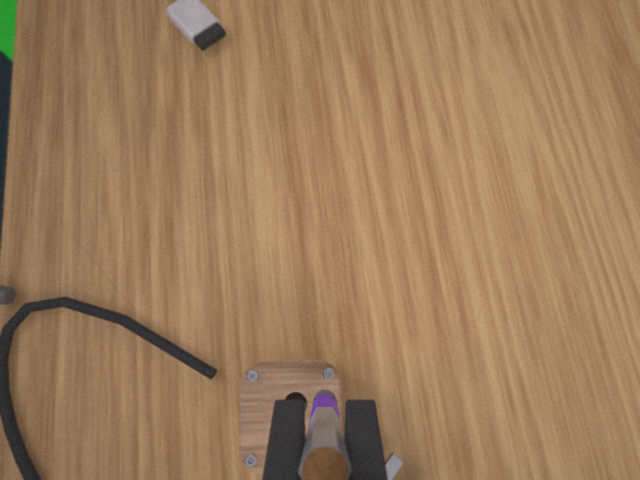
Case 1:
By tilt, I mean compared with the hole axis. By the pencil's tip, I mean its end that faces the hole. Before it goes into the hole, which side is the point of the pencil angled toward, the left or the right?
It's angled toward the right.
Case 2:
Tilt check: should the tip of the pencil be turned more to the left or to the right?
left
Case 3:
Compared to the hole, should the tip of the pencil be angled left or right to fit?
Left.
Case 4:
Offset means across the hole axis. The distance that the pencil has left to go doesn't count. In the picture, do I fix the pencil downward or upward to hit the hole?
Fix it downward in the picture.
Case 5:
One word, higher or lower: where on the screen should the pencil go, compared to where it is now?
lower
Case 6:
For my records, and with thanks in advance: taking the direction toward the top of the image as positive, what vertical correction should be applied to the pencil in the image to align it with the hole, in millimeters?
-2.2 mm
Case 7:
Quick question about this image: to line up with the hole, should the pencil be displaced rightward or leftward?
It should be displaced leftward.
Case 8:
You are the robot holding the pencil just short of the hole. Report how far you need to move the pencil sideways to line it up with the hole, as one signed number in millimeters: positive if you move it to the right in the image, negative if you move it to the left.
-12.5 mm
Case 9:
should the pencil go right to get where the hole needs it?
no
